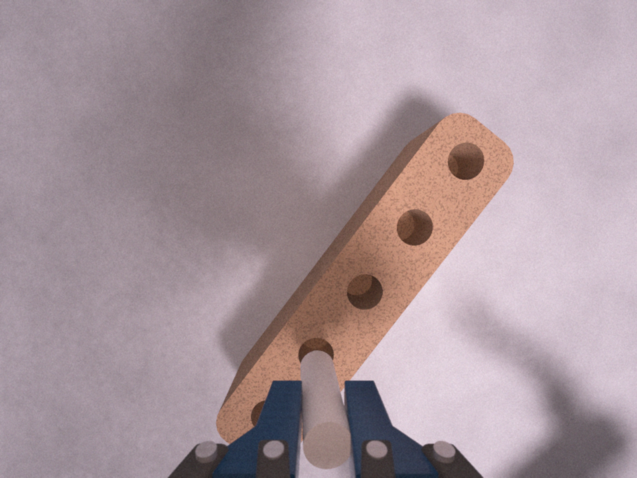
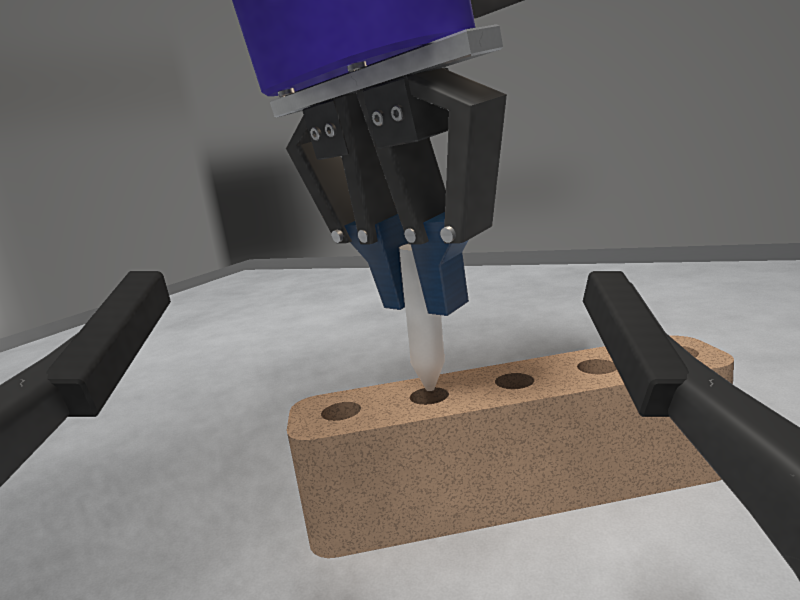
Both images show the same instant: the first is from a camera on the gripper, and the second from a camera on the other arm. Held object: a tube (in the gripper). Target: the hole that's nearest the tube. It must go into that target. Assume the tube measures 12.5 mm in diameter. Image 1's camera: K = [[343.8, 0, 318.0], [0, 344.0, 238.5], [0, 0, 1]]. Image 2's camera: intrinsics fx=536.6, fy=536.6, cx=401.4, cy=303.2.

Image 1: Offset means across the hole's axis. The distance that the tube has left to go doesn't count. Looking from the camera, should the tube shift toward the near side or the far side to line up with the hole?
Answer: Far side

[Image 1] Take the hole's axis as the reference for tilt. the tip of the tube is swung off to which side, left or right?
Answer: left

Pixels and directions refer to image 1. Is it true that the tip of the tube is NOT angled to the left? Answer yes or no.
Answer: no

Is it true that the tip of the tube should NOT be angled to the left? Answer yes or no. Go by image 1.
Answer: yes
